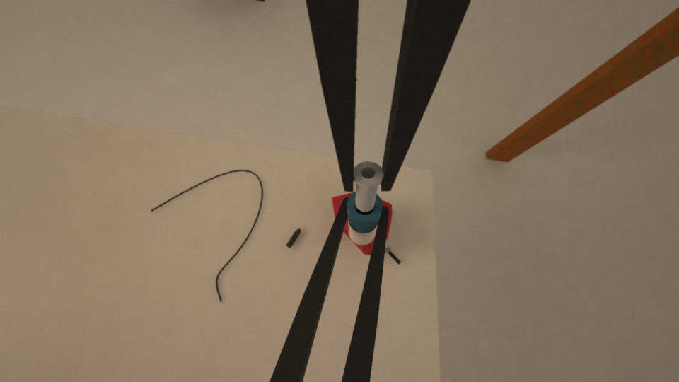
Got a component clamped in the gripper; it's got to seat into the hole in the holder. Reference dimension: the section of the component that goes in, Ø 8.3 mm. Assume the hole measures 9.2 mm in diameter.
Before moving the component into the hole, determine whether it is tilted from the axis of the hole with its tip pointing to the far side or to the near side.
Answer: Near side

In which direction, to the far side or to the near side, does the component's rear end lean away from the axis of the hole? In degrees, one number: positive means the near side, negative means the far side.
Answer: -11

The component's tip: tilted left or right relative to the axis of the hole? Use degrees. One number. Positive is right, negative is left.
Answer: 0
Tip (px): (364, 203)
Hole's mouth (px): (364, 205)
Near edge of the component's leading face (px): (364, 211)
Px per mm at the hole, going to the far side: 2.1
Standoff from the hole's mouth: 3 mm
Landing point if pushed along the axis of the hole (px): (364, 205)
